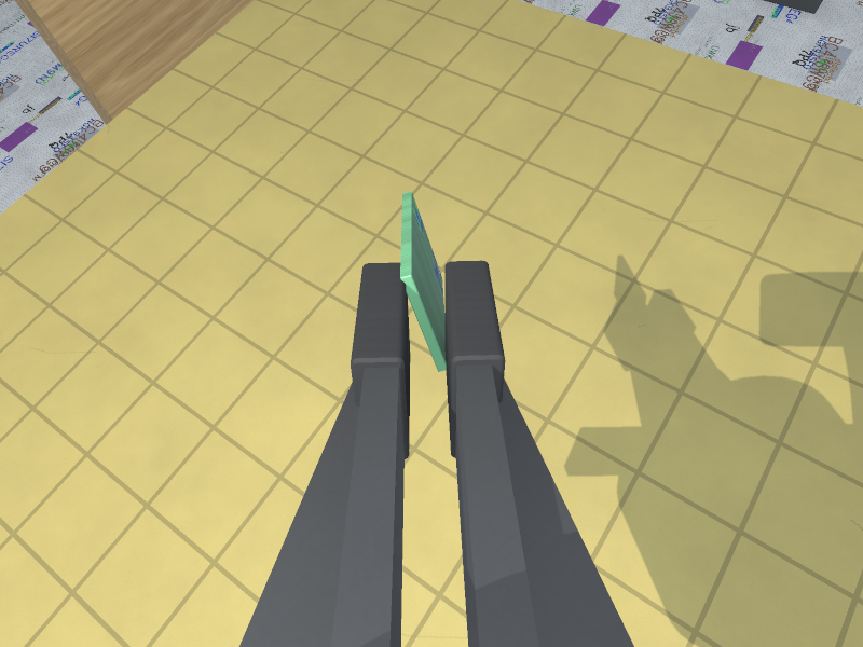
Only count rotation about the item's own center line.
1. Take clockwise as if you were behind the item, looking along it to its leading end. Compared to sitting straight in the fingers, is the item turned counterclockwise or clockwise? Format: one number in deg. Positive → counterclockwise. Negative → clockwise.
15.8
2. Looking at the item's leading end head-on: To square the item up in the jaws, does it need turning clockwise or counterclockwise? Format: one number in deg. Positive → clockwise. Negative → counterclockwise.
-15.8
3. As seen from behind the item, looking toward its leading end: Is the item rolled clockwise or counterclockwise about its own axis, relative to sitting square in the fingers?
Counterclockwise
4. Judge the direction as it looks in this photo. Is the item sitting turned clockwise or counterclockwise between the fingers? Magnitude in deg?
Counterclockwise, 15.8°
